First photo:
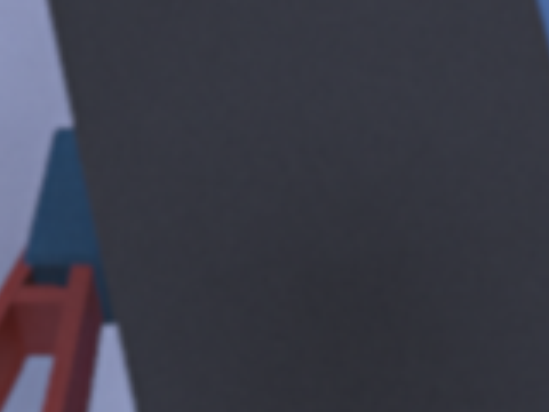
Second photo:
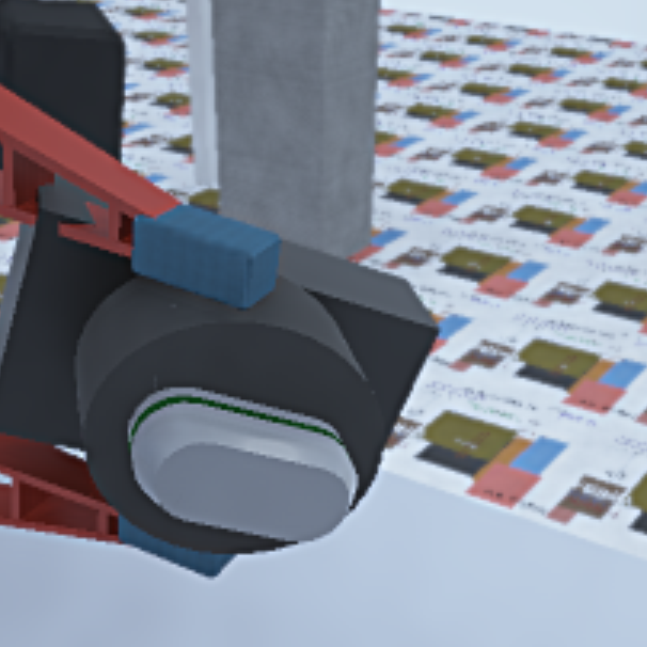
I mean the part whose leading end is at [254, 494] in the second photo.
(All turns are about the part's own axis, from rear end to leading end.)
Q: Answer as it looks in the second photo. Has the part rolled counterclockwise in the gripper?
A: no

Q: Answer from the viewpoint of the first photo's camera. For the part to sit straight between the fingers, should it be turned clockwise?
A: yes

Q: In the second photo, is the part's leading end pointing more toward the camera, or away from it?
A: toward
